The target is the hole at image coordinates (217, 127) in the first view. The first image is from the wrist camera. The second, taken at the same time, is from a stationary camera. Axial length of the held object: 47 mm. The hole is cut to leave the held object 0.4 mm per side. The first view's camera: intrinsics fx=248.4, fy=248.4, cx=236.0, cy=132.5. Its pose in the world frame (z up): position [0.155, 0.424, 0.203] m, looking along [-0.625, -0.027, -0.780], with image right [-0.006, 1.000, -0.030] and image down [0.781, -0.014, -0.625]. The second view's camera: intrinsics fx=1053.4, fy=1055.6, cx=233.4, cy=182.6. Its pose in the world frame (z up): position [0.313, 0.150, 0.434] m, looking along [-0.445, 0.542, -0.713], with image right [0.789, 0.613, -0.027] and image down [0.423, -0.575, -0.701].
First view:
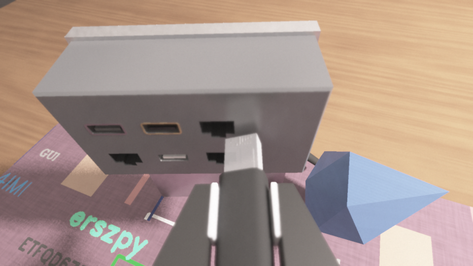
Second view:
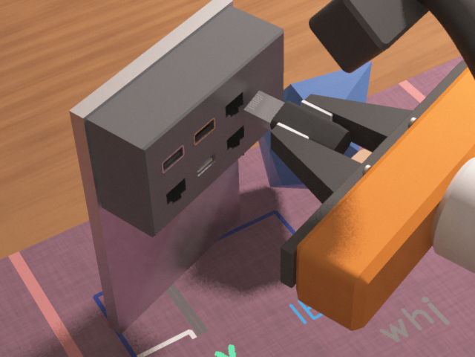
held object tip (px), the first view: x=243, y=141
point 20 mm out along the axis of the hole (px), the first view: x=213, y=177
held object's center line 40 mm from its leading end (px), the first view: x=245, y=260
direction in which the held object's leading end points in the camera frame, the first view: [0.01, -0.78, 0.62]
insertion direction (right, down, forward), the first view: [0.01, -0.78, 0.62]
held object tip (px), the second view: x=252, y=104
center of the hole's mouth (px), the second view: x=234, y=105
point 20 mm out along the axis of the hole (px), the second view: x=271, y=124
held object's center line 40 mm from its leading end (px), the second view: x=328, y=141
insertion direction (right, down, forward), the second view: [-0.79, -0.42, 0.45]
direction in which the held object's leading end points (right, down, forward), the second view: [-0.79, -0.42, 0.45]
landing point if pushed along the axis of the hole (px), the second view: x=247, y=101
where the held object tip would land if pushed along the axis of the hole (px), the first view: x=243, y=135
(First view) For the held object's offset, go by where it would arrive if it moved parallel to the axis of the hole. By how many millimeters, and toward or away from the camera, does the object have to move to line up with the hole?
4 mm toward the camera.
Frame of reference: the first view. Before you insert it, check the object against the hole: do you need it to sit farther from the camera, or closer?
Closer
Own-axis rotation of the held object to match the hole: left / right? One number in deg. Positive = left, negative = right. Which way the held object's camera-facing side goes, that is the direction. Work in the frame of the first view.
-16
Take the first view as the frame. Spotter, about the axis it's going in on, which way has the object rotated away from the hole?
Counterclockwise
